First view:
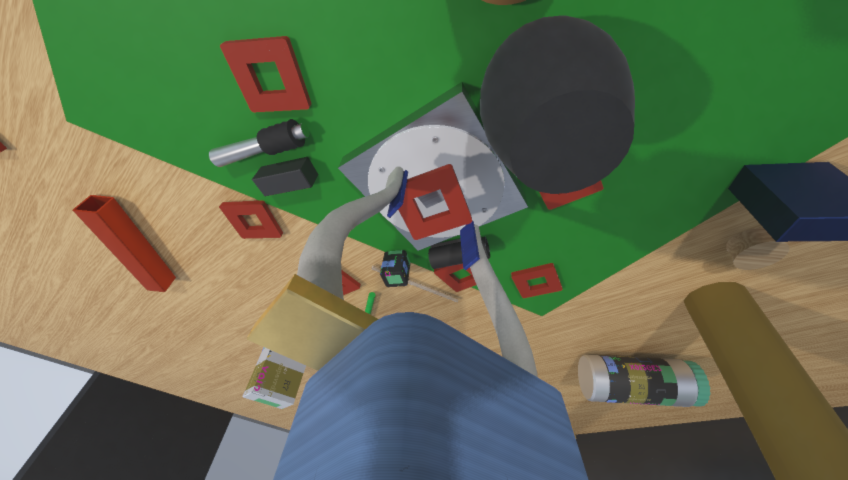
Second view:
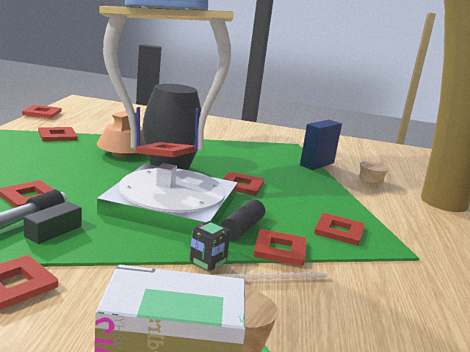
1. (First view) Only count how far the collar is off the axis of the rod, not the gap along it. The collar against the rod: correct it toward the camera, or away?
away
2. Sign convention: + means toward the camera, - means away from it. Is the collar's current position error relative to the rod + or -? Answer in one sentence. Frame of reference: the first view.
The error is +.
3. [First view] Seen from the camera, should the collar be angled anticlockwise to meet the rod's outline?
Yes
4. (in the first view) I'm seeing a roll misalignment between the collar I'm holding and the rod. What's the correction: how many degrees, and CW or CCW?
11° CCW
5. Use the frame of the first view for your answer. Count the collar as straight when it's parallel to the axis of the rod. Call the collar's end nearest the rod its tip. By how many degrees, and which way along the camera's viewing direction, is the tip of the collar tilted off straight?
10° away from the camera
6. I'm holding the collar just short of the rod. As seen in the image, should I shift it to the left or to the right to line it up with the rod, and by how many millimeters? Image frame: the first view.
To the left, 1.5 mm
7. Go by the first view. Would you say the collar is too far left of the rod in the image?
No
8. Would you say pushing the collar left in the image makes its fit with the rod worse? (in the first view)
No
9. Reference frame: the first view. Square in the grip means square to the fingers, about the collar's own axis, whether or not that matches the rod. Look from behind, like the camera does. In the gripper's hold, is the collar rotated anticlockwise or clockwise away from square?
It's rotated clockwise by 28 degrees.
